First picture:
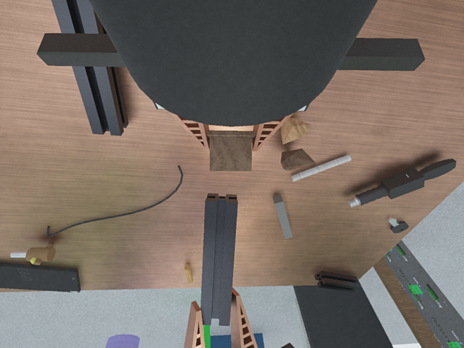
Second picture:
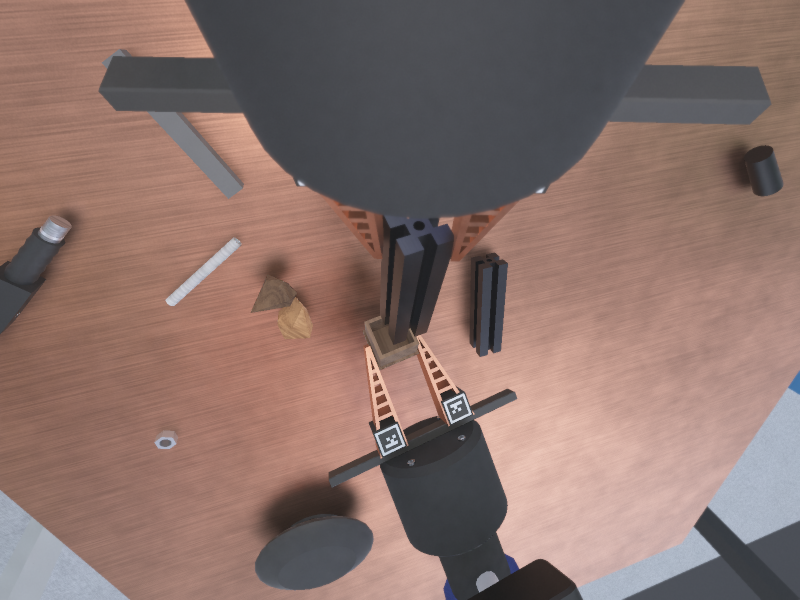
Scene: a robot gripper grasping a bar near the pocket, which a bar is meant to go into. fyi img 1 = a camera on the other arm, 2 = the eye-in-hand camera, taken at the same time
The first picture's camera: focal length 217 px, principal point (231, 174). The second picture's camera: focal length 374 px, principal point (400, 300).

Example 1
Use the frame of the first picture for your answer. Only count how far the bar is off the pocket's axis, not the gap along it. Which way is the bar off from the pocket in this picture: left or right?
left
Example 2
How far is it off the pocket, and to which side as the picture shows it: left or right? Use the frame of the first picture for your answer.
5.5 mm to the left
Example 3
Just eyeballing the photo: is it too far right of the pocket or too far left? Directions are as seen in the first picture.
It's too far left.
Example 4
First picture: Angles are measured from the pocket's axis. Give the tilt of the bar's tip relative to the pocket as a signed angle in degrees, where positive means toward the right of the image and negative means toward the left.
+3°
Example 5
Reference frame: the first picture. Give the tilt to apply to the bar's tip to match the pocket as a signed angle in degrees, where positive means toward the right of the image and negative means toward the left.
-3°
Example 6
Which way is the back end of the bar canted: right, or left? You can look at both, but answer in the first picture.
It's canted left.
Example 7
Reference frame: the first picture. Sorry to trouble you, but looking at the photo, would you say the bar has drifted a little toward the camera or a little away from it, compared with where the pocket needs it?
toward
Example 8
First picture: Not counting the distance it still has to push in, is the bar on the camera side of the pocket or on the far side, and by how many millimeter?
On the camera side, 2.0 mm.
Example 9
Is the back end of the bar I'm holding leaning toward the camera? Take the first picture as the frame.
No.
